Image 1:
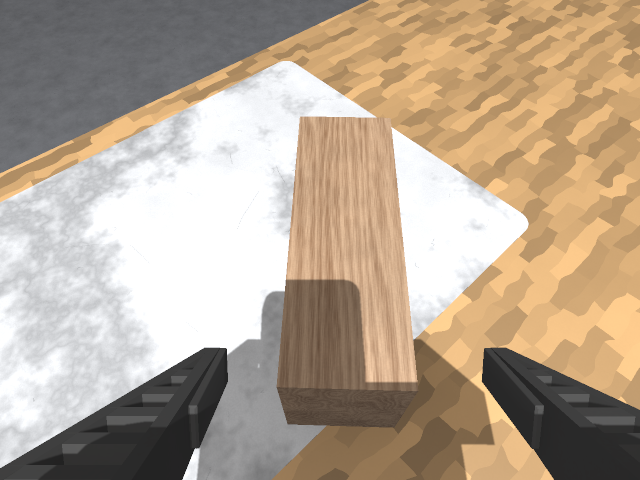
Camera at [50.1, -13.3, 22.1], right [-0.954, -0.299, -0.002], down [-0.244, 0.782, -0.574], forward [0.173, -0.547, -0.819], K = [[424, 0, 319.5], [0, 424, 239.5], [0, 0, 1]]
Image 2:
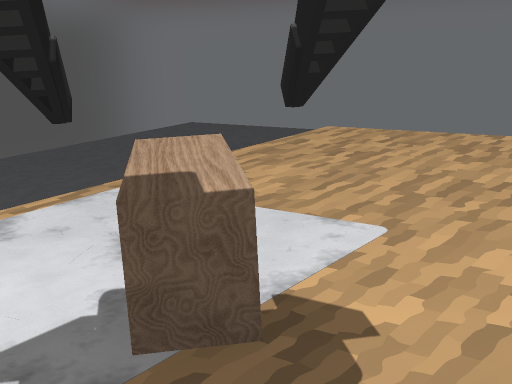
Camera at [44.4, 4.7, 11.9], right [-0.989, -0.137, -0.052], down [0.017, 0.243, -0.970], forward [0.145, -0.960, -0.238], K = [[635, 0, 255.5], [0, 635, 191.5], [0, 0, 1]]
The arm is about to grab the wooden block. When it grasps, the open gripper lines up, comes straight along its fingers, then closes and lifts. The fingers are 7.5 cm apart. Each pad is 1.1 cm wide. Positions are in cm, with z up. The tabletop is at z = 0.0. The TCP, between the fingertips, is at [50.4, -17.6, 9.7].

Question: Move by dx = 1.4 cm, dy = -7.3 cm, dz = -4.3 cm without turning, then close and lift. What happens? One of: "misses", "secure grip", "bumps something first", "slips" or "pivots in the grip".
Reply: secure grip
